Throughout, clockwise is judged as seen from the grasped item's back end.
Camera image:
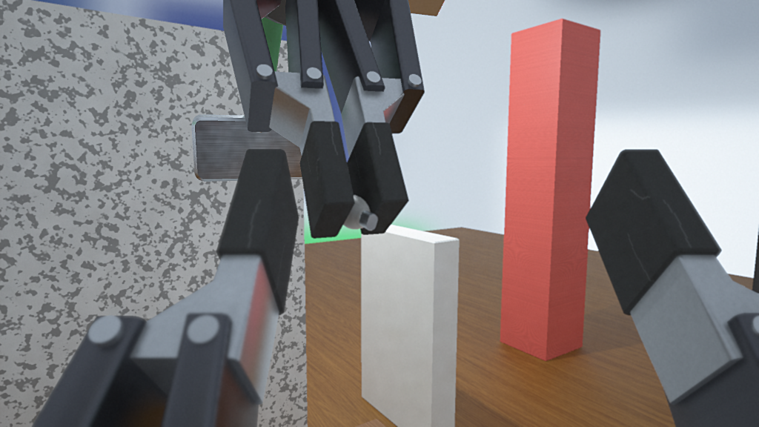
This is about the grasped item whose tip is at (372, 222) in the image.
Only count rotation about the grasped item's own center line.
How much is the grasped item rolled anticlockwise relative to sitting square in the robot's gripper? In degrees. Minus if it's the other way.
17
